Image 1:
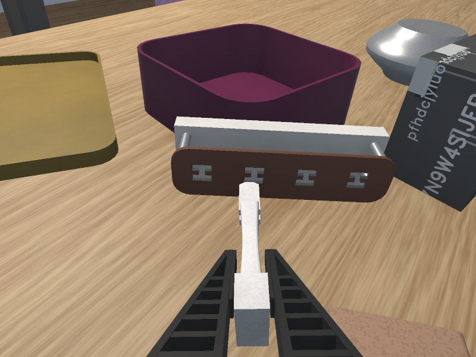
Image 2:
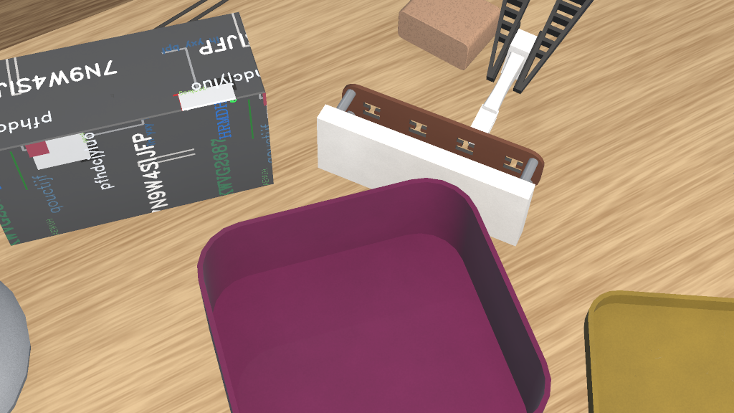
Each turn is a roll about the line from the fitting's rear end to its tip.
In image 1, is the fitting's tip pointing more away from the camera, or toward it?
Away

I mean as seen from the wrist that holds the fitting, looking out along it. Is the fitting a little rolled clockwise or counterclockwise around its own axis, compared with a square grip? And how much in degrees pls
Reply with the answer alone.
0.0°
